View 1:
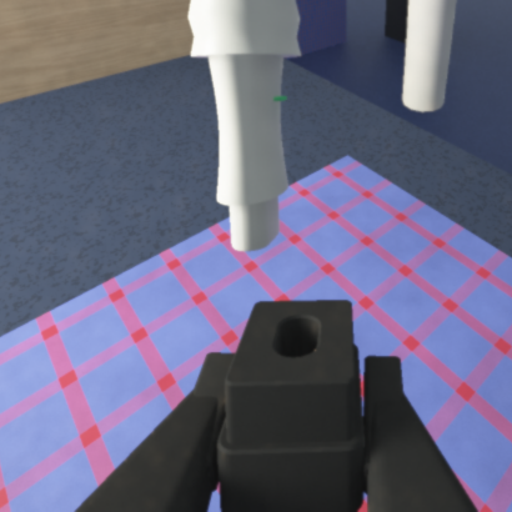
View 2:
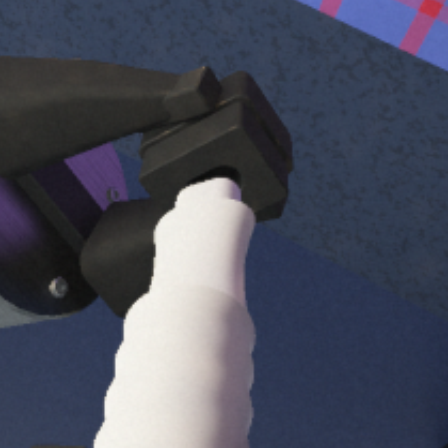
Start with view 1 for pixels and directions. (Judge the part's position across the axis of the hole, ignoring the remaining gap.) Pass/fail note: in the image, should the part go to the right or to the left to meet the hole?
To the right

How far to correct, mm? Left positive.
-7.6 mm

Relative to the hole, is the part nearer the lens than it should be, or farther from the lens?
Farther

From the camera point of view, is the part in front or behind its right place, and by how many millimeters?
Behind, 6.6 mm

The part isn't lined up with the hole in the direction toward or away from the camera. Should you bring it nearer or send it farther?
Nearer

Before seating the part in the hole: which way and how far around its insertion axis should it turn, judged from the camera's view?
counterclockwise 11°
